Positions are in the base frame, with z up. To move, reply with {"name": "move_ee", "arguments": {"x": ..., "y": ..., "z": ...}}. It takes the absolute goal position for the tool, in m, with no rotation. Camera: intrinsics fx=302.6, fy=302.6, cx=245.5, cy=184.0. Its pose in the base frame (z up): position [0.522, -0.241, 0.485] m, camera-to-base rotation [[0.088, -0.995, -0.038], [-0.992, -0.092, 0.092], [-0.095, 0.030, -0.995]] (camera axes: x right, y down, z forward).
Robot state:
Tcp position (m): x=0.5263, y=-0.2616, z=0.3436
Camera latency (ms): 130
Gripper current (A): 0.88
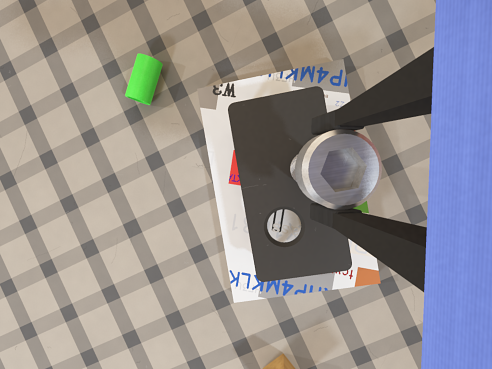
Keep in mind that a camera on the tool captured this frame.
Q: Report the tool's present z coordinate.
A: 0.3436
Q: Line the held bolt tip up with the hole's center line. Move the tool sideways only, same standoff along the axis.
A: {"name": "move_ee", "arguments": {"x": 0.4900, "y": -0.2522, "z": 0.3436}}
